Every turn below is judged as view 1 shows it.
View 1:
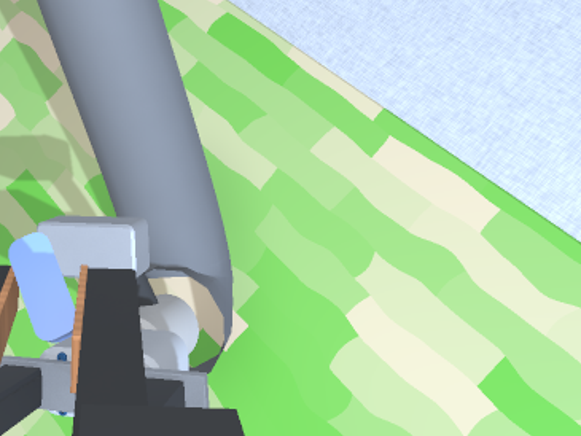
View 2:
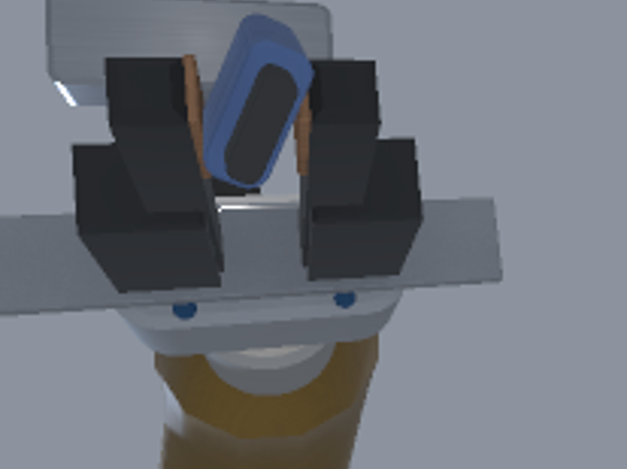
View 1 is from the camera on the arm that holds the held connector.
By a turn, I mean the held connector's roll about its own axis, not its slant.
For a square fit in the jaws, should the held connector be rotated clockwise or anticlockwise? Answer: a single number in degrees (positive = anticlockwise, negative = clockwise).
-25
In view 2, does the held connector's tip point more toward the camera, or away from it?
Toward
